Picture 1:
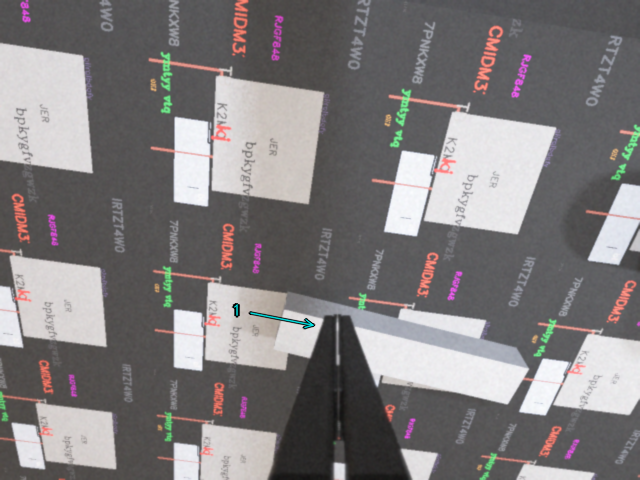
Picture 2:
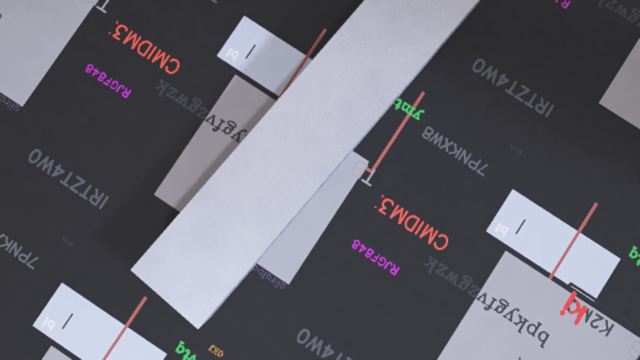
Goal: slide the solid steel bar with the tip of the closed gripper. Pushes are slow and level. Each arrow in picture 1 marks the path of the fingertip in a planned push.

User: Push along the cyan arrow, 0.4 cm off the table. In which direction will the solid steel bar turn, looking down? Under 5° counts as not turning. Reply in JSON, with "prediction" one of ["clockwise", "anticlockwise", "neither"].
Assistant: {"prediction": "neither"}
